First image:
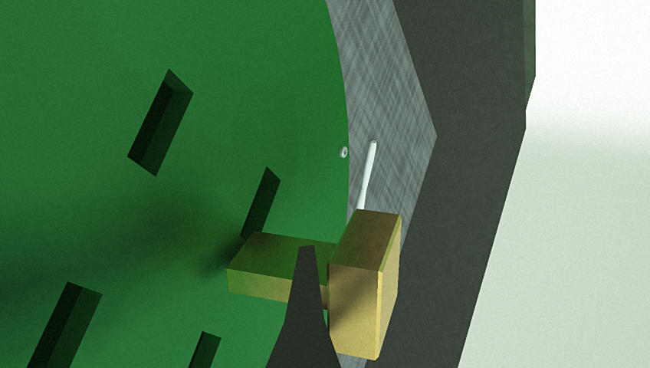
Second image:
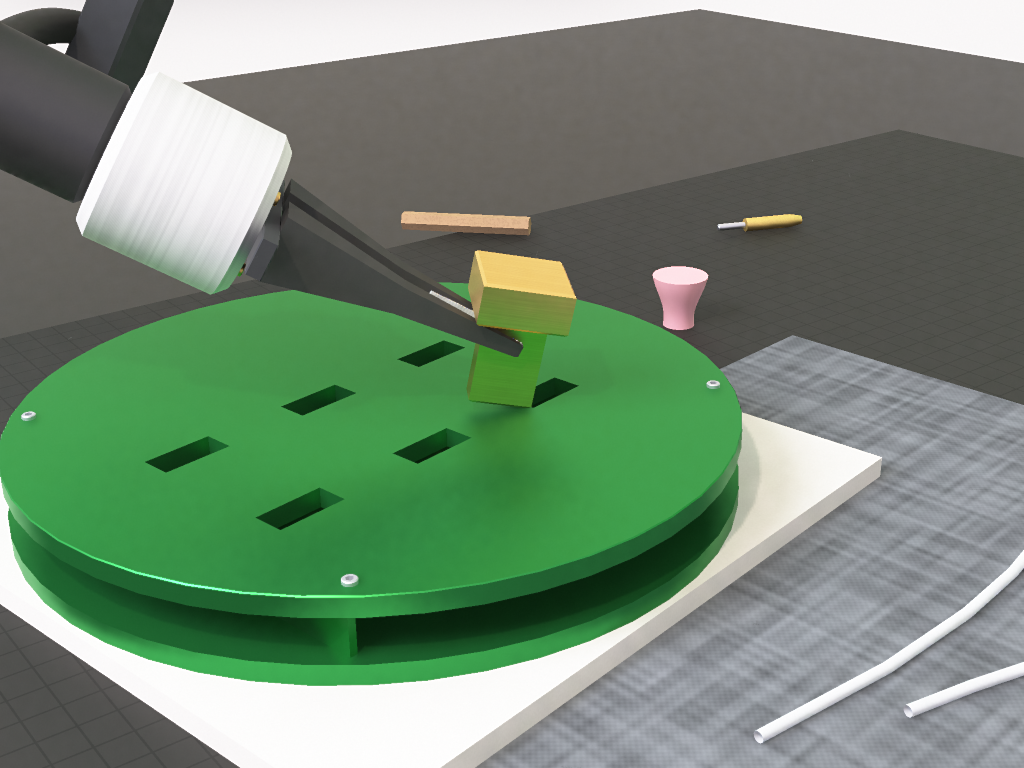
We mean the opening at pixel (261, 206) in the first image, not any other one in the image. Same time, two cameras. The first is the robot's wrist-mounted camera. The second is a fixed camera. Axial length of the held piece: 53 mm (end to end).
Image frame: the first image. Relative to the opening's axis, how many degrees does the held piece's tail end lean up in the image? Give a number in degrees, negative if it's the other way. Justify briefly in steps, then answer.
Leading end at x=239, y=259
50 mm back along its center line: x=381, y=283
If it were straight, that would be at x=372, y=294
The difference has a component of 11.5 px up in the image
At about 3.2 px/mm, that's 11.5 / 3.2 = 3.6 mm
Its tail end leans asin(3.6 / 50) = 4° that way, so its leading end points down in the image
So: 4
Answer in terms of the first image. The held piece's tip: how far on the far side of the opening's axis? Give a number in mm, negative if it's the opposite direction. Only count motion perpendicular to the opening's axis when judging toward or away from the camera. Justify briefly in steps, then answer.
The first image: leading end at x=239, y=259, opening at x=261, y=206
The second image: leading end at x=498, y=400, opening at x=544, y=392
Let g be the gap along the axis, d the offset away from the first image's camera, and s the offset downward in the first image
s ≈ 19.9 mm
In the first image it looks -3.4 mm out along the axis: 0.85 g + 0.53 d - 0.03 s = -3.4
In the second image it looks -17.5 mm across the axis (right is positive): 0.89 d - 0.47 s = -17.5
Solving: g = 2.4 mm, d = -9.2 mm
So: -9.2
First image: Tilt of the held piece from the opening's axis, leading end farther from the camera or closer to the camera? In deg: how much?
closer, 11°
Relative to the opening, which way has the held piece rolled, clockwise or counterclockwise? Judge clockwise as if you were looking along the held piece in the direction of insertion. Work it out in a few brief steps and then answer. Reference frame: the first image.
Across its leading end, its midline runs from x=238, y=251 to x=240, y=267
Matched to the opening, that would run from x=236, y=256 to x=242, y=262
So it's rolled about 41° clockwise
So: clockwise
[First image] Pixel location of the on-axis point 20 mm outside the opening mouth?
x=308, y=216
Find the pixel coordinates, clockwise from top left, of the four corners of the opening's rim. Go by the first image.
x=266, y=165, x=281, y=180, x=255, y=247, x=239, y=235
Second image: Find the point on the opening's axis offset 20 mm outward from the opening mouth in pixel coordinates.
x=544, y=344
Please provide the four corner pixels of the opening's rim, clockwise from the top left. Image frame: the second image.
x=508, y=399, x=554, y=377, x=579, y=385, x=533, y=407
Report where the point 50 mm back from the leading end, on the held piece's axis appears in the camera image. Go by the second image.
x=523, y=279
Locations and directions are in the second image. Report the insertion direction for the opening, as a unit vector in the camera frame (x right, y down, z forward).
[0.01, 0.92, 0.40]
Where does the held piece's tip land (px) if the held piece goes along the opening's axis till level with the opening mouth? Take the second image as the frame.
x=498, y=406
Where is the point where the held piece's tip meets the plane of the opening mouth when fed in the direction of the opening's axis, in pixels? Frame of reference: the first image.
x=233, y=258
